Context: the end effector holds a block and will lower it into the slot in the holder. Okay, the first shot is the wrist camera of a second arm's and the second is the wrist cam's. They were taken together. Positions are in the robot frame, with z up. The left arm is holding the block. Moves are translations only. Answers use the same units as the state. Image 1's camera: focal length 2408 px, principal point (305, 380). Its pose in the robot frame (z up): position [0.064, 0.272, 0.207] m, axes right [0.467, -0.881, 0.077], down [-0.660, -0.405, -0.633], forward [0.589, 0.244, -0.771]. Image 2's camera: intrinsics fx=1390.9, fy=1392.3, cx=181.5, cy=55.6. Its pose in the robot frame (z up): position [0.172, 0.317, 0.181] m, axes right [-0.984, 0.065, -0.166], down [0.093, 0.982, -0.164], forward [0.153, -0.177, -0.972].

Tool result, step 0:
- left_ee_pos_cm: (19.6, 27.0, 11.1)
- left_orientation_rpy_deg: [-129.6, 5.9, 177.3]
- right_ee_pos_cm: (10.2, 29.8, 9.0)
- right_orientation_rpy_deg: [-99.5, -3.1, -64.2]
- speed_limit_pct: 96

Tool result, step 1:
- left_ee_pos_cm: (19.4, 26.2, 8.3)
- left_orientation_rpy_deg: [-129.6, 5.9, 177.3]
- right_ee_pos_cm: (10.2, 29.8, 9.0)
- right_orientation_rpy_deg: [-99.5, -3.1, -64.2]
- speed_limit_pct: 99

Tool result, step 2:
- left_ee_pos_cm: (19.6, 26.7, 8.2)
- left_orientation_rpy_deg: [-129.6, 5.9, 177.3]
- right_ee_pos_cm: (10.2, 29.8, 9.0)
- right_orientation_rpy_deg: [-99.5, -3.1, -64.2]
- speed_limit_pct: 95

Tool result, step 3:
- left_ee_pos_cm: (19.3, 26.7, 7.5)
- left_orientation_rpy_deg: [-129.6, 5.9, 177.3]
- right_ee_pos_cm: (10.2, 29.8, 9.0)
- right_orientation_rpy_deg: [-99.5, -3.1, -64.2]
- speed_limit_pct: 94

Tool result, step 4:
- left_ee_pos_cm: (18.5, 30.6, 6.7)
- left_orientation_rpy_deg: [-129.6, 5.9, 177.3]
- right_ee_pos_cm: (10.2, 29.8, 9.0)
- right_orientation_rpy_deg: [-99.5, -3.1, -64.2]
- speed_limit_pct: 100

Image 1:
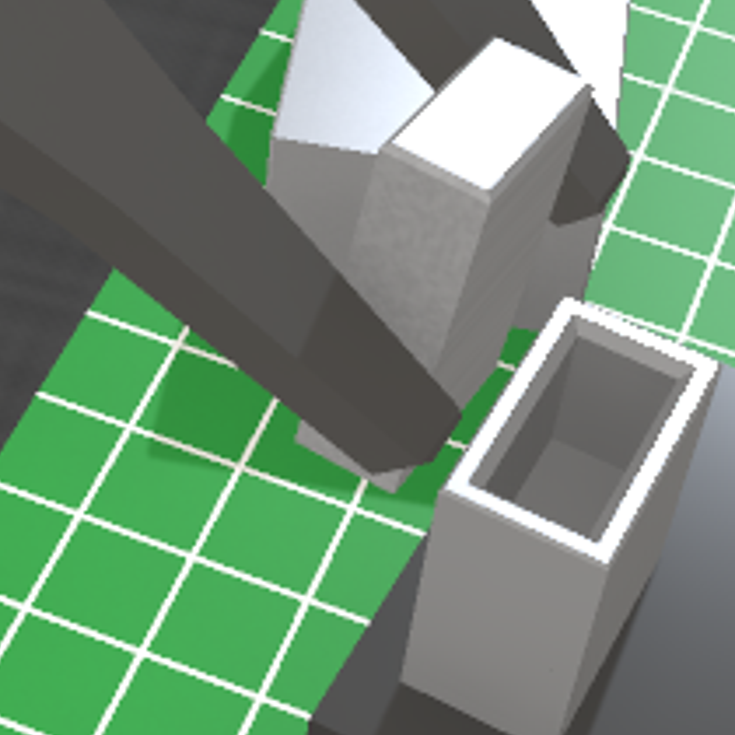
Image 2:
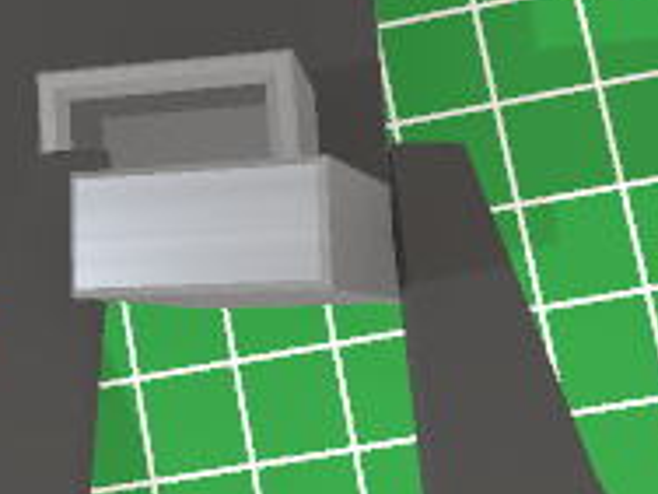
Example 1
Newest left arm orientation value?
[-129.6, 5.9, 177.3]
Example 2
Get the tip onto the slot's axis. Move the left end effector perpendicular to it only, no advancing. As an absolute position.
(19.9, 29.4, 6.7)
